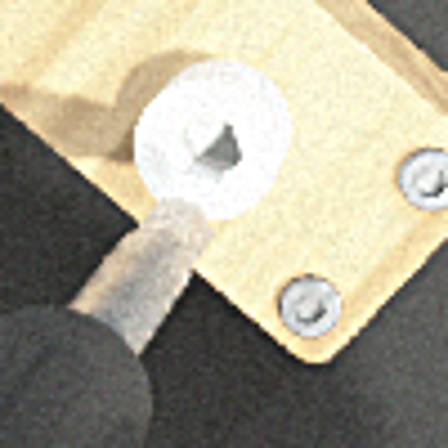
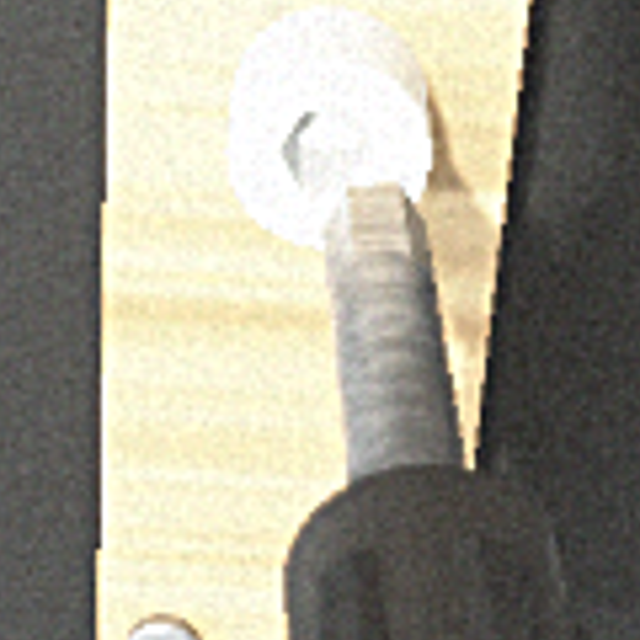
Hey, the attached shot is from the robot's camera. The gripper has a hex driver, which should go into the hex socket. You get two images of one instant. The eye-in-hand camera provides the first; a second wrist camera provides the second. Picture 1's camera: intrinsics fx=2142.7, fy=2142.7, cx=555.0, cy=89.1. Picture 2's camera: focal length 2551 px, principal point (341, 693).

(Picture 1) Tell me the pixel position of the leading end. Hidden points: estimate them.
(179, 226)
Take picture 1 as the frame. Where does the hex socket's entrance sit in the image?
(206, 150)
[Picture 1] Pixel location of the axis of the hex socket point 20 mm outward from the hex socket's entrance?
(168, 209)
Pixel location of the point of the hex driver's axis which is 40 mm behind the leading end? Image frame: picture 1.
(49, 404)
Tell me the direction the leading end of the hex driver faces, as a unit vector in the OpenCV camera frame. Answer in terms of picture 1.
[0.07, -0.26, 0.96]
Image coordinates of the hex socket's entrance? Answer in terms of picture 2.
(328, 156)
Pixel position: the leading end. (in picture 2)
(372, 221)
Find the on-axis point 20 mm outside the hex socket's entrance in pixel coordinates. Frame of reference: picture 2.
(325, 296)
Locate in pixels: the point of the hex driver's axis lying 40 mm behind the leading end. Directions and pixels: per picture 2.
(422, 592)
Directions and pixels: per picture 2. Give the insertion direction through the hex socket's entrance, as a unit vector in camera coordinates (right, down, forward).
[0.01, -0.61, 0.79]
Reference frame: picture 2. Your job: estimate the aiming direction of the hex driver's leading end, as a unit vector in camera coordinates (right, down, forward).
[-0.06, -0.63, 0.78]
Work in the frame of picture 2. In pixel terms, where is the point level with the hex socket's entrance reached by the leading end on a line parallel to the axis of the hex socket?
(372, 130)
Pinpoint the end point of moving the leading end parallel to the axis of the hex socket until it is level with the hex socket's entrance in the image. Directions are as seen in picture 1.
(204, 185)
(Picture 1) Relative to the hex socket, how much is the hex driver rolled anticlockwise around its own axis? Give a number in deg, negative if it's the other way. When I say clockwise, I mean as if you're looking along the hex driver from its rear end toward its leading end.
4.3
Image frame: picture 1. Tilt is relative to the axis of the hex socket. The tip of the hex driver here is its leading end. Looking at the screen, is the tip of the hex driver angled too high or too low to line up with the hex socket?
Too high
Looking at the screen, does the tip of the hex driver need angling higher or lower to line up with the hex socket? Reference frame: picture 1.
Lower
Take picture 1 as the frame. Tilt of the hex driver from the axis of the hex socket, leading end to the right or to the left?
Right
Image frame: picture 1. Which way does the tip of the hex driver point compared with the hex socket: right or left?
Right
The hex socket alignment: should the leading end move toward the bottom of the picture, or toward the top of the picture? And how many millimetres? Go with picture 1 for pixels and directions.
Up, 3.5 mm
